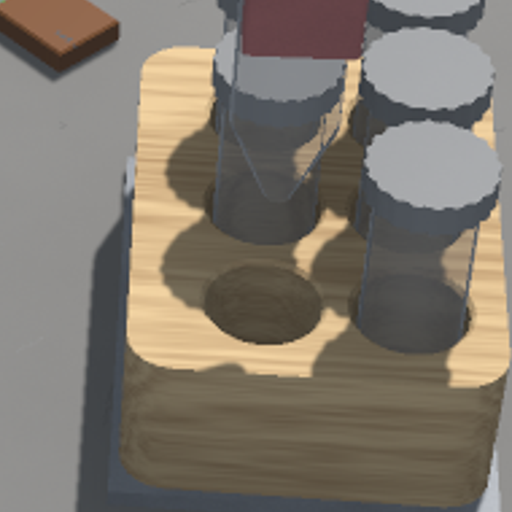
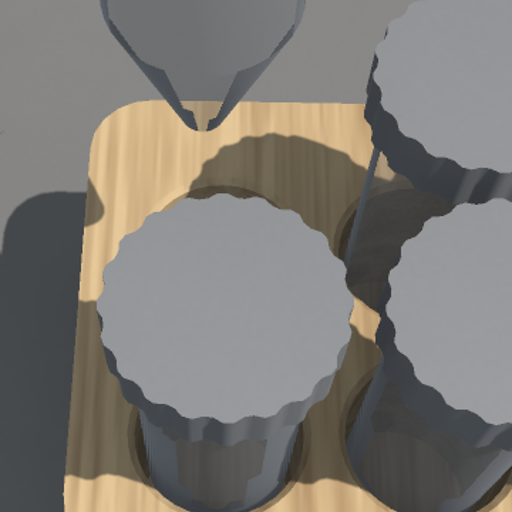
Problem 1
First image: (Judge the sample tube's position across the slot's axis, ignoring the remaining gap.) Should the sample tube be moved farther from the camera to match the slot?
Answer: Yes
